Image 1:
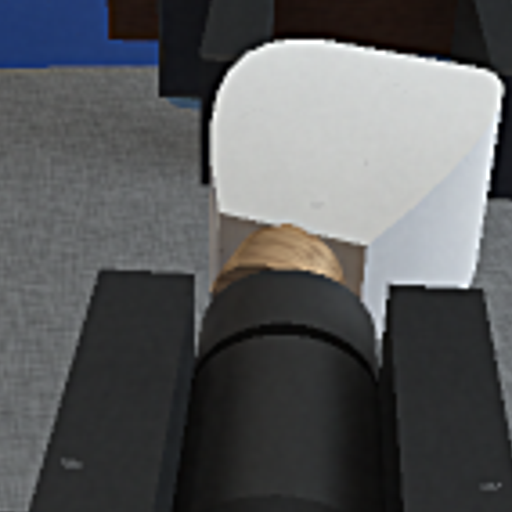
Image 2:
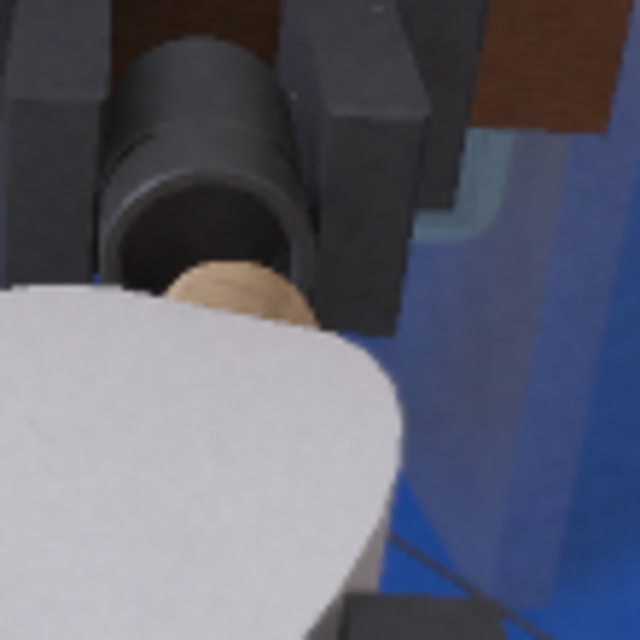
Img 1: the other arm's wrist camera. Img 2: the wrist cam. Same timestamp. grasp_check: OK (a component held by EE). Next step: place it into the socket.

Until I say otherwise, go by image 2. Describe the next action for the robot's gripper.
Swing the component's tail end 18° to the right, pivoting on its tip. Shift the component 2 mm to the left and 3 mm nearer to the camera. Then guide it straight in.
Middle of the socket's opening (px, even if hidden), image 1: (287, 337)
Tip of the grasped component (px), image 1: (264, 314)
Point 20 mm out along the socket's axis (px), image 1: (293, 236)
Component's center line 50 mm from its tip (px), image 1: (377, 139)
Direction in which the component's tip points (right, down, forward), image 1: [-0.33, 0.45, -0.83]
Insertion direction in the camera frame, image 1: [-0.04, 0.53, -0.85]
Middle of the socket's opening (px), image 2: (206, 268)
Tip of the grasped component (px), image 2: (240, 331)
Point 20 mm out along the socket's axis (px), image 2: (214, 380)
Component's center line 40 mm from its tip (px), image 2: (93, 604)
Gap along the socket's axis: 7 mm
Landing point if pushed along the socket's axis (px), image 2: (236, 293)
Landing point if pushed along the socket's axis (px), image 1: (261, 353)
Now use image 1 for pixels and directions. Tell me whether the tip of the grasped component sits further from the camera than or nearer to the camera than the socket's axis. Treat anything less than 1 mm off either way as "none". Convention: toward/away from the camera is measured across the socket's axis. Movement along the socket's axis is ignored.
Further
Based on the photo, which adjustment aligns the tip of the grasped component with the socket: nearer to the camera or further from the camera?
Nearer
